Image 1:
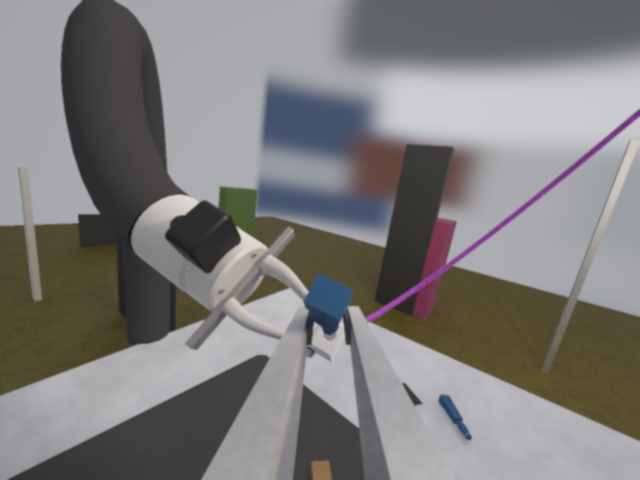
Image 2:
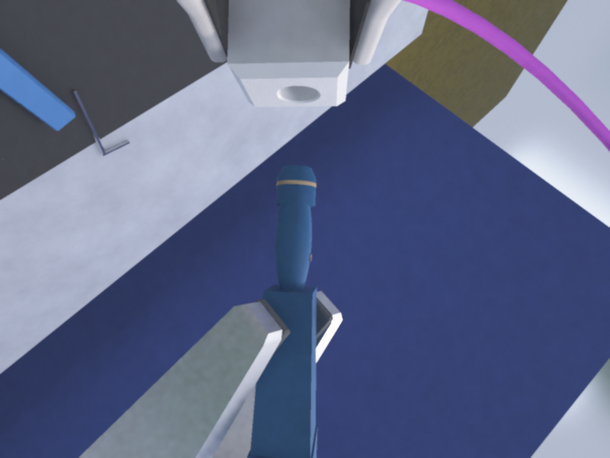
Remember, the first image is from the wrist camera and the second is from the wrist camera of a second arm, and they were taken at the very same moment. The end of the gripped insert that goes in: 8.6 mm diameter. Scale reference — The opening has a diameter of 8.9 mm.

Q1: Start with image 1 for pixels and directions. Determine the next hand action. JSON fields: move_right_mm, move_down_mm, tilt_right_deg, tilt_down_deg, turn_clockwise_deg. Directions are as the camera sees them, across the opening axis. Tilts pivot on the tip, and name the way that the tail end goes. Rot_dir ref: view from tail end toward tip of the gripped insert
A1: {"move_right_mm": 0.1, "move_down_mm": 0.0, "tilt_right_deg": 0, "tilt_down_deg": -2, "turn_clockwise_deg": 0}
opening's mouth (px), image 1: [329, 333]
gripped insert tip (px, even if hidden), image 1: [329, 328]
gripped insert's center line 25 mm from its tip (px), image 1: [329, 320]
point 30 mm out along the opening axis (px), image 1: [329, 323]
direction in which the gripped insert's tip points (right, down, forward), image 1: [0.00, 0.47, 0.88]
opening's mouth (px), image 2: [298, 95]
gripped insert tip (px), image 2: [297, 168]
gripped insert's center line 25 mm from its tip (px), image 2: [292, 283]
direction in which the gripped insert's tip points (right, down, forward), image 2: [0.04, -1.00, 0.03]
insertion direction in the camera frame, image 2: [0.02, -1.00, 0.04]
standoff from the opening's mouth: 16.3 mm
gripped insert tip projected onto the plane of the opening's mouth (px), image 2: [298, 94]
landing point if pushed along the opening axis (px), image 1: [329, 333]
